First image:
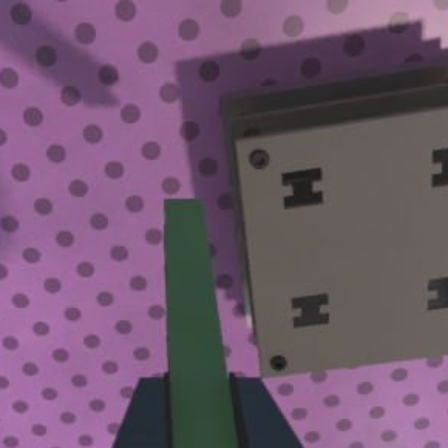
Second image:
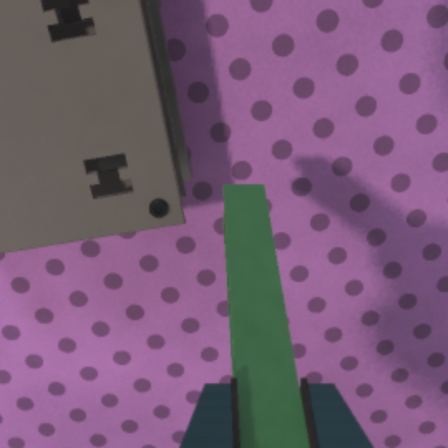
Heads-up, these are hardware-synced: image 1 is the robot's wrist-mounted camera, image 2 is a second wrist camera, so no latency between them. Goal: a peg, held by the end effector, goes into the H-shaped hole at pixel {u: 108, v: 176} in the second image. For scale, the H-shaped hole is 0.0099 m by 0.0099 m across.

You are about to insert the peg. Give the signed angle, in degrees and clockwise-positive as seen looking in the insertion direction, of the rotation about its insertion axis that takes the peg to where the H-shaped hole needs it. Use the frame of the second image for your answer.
-10°
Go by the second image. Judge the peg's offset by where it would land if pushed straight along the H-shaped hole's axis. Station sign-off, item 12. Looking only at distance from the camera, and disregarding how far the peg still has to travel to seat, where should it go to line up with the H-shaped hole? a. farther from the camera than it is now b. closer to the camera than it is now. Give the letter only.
a
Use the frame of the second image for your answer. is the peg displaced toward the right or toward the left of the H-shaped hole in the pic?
toward the right
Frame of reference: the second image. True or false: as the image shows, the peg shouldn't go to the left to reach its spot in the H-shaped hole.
False
